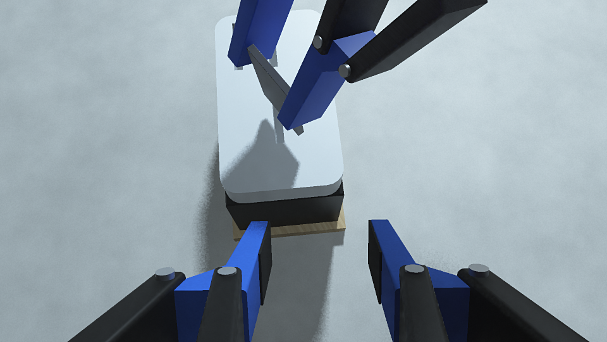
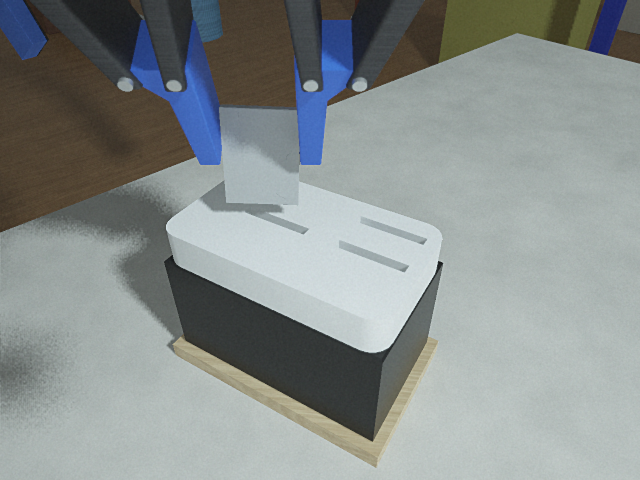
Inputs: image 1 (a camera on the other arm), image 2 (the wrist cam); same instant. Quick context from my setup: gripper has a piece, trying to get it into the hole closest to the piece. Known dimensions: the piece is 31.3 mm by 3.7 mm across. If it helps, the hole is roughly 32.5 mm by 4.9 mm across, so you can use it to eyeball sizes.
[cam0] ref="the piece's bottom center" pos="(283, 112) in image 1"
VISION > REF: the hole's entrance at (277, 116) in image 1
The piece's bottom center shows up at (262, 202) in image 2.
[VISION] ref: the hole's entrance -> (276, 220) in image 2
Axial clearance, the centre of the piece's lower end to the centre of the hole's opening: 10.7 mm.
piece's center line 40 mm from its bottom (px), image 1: (270, 72)
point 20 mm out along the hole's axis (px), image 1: (275, 97)
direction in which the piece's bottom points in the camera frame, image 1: [0.11, 0.33, 0.94]
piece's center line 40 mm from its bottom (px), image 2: (260, 113)
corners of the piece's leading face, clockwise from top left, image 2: (227, 198), (298, 201), (298, 205), (226, 203)
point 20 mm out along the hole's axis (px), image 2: (273, 182)
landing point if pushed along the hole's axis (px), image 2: (264, 221)
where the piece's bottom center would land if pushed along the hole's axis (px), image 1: (284, 122)

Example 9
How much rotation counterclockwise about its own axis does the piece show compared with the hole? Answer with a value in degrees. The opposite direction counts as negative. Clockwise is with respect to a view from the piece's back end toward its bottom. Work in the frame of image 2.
31

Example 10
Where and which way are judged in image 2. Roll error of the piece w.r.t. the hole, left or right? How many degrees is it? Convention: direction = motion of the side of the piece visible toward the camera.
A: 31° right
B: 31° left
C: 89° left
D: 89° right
A

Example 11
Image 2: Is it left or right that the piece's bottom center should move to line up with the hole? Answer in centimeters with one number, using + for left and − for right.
-0.5

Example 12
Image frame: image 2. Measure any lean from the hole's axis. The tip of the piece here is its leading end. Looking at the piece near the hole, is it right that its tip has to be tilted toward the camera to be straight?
No

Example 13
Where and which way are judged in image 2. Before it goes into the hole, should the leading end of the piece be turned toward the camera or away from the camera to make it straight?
away

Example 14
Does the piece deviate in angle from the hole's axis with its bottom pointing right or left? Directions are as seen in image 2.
left
